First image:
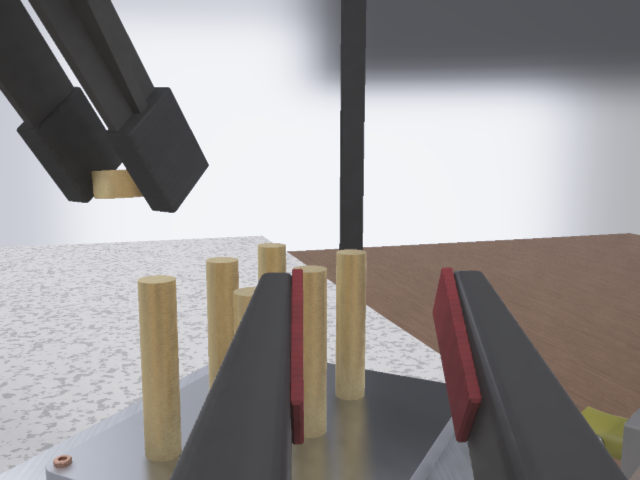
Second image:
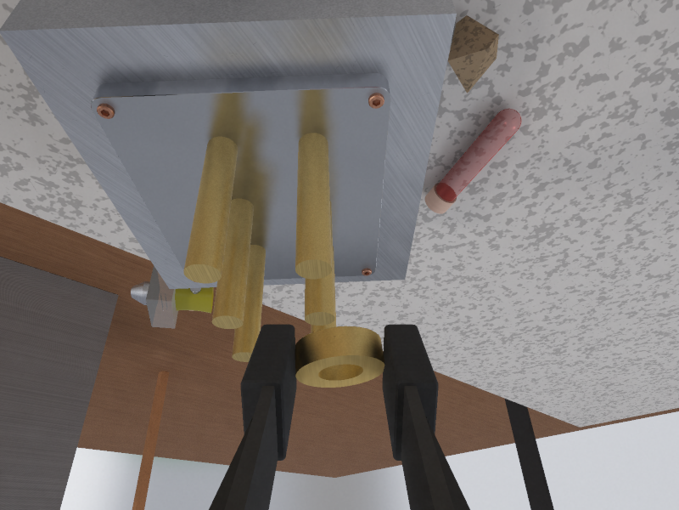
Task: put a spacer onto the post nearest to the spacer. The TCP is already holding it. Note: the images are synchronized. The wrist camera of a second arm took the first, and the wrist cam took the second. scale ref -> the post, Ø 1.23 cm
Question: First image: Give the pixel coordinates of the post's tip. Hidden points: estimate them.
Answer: (156, 279)

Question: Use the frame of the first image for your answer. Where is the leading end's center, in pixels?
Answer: (136, 195)

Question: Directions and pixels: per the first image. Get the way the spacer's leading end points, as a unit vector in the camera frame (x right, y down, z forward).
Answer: [0.06, 0.99, 0.13]

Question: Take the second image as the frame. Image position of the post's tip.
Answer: (313, 269)

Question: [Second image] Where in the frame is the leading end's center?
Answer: (337, 344)

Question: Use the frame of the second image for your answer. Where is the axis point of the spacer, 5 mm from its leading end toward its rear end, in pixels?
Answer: (339, 360)

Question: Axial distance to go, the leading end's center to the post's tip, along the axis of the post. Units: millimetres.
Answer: 26.9 mm

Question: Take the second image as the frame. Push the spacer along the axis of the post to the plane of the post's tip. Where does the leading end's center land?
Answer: (335, 269)

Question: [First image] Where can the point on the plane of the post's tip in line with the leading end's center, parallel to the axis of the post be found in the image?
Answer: (140, 276)

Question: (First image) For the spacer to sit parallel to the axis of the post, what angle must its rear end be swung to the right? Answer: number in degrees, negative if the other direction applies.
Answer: +3

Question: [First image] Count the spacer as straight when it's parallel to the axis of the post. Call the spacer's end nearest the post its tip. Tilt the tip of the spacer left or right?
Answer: Left

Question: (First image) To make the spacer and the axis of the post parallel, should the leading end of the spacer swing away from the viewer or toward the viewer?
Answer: away

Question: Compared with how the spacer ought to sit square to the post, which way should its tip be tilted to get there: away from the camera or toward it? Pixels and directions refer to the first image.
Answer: Away from the camera

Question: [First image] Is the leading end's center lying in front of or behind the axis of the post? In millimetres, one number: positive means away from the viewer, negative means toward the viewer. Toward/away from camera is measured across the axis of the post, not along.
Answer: +5.0

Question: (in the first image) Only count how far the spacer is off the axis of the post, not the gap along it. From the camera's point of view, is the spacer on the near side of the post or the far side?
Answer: The far side.
